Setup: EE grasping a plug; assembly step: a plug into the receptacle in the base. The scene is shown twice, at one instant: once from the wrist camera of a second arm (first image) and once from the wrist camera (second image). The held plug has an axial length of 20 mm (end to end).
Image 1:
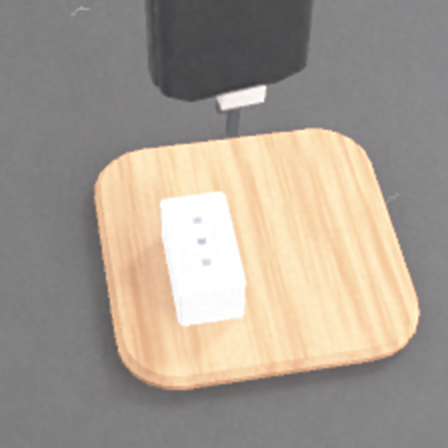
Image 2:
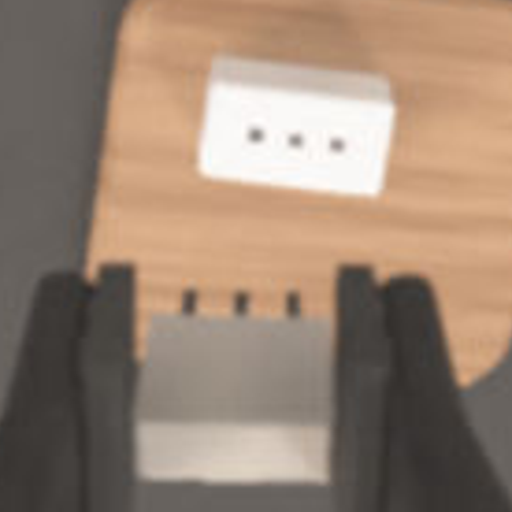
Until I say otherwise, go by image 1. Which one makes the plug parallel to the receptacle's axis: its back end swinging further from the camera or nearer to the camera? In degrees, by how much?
Further, 1 degree
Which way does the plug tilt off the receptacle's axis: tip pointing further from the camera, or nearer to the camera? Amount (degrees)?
Further, 1 degree
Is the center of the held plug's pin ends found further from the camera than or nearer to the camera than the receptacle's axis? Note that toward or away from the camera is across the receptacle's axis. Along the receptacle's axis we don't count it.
Nearer
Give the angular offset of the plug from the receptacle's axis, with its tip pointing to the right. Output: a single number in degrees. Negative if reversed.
-3
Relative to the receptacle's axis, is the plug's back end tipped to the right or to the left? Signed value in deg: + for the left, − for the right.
-3
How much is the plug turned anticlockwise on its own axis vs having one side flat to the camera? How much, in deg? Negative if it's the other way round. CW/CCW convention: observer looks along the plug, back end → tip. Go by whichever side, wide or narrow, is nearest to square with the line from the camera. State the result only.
22
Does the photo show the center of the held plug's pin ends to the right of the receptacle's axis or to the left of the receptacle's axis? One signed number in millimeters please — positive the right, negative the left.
2
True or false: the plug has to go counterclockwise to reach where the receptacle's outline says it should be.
False.
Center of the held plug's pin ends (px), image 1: [221, 110]
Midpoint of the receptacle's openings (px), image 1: [201, 240]
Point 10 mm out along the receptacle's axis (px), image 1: [201, 191]
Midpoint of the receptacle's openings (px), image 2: [296, 140]
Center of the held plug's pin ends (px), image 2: [242, 297]
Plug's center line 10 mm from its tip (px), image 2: [237, 369]
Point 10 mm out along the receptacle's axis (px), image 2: [301, 184]
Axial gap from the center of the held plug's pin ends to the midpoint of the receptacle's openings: 29 mm
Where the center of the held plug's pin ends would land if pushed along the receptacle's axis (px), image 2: [240, 148]
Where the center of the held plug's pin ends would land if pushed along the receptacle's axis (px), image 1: [218, 267]
